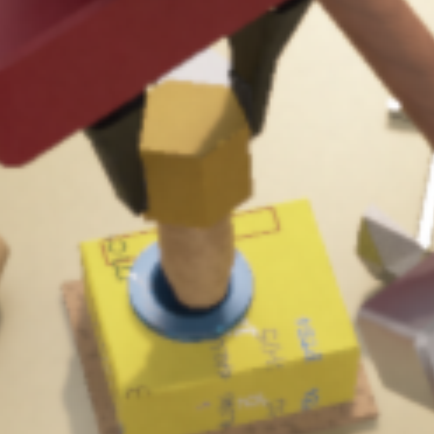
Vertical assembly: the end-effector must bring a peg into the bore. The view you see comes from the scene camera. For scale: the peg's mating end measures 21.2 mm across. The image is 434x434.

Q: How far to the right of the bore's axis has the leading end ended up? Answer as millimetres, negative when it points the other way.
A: 2.9
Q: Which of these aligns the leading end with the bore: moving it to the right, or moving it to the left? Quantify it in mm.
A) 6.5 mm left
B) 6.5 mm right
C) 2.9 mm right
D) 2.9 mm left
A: D
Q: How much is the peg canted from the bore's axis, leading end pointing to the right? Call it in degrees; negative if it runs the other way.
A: 4
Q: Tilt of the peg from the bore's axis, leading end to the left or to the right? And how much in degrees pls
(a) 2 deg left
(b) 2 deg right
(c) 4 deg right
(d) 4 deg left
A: c
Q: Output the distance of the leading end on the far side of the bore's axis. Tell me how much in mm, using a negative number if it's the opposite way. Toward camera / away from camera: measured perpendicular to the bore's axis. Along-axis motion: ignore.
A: -4.3
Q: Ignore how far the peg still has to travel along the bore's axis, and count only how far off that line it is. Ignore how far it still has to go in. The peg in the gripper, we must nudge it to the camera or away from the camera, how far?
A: Away from the camera, 4.3 mm.
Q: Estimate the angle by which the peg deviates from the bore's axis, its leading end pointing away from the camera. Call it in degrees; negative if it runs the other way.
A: -12
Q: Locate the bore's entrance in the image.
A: x=190, y=282
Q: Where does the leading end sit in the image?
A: x=201, y=290
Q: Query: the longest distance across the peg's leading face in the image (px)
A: 49 px
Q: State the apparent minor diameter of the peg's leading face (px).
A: 33 px
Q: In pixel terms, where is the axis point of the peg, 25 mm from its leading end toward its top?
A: x=194, y=222
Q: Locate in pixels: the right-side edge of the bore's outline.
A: x=229, y=282
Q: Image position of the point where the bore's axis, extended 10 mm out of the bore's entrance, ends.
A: x=190, y=262
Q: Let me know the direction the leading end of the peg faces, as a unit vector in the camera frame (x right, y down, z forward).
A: [0.04, 0.64, 0.77]
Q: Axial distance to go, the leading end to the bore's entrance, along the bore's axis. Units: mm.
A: 2.6 mm
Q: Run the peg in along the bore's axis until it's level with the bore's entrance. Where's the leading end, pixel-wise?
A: x=201, y=295
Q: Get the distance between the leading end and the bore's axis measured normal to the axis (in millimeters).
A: 5.2 mm
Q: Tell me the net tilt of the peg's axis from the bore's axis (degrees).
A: 13 deg
